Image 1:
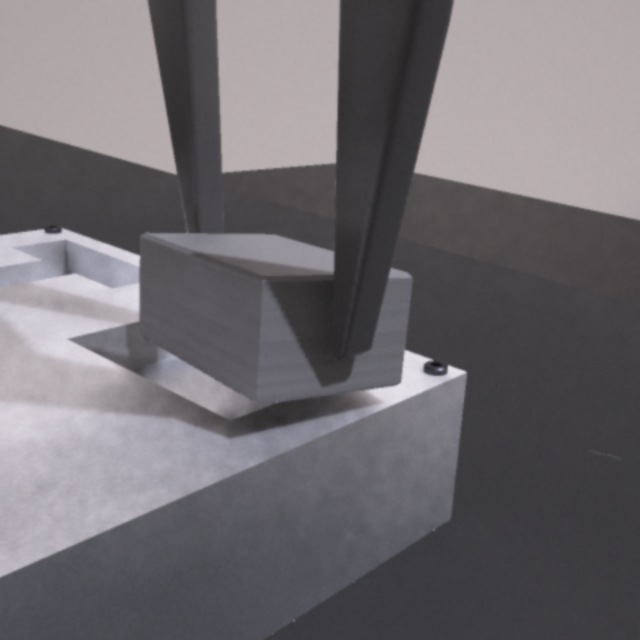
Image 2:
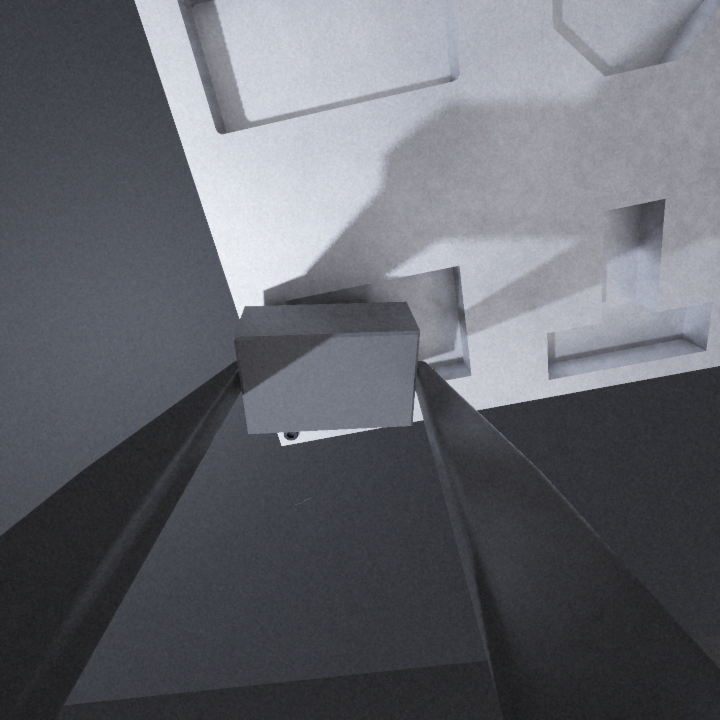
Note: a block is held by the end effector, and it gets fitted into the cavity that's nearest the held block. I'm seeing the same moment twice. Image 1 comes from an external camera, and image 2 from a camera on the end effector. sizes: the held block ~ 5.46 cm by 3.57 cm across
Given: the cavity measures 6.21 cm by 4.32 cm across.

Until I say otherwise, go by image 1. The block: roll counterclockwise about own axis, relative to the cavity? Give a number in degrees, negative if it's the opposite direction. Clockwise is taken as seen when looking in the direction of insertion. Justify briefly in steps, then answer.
Across its leading end, its midline runs from [194, 367] to [325, 354]
Matched to the cavity, that would run from [203, 371] to [316, 351]
So it's rolled about 11° clockwise
Final answer: -11
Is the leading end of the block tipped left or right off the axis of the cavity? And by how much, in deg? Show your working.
Leading end at [263, 360]
20 mm back along its center line: [268, 272]
If it were straight, that would be at [263, 274]
The difference has a component of 5.2 px right
At about 4.64 px/mm, that's 5.2 / 4.64 = 1.1 mm
Its rear end leans asin(1.1 / 20) = 3° that way, so its leading end points left
Final answer: Left, 3°
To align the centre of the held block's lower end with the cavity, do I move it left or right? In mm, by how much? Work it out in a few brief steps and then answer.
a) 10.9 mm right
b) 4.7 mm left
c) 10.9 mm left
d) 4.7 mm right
Leading end at [263, 360], cavity at [216, 353]
Gap along the axis ≈ 4.5 mm
Pushed straight in, it lands at [263, 379]
Its miss has a component of 46.8 px right
Scale that way ≈ 4.3 px/mm
Offset = 46.8 / 4.3 = 10.9 mm
Final answer: c
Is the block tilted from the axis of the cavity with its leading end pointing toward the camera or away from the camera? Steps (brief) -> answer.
If it were straight, the block would be seen about 68° from end-on
It's seen about 74° from end-on
Its rear end leans 74 - 68 = 6° away from the camera, so its leading end points toward the camera
Final answer: Toward
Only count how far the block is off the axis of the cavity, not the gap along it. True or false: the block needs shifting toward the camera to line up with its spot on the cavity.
False
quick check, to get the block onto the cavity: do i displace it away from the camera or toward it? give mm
away from the camera, 16.5 mm
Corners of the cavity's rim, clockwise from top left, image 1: [66, 338], [206, 304], [370, 367], [230, 420]
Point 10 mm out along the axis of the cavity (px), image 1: [215, 314]
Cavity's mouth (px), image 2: [382, 339]
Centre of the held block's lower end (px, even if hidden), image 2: [328, 349]
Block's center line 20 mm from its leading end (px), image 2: [329, 378]
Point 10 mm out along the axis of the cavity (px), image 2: [383, 350]
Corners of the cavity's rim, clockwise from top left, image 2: [284, 301], [459, 265], [471, 375], [314, 405]
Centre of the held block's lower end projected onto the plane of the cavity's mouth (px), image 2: [328, 344]
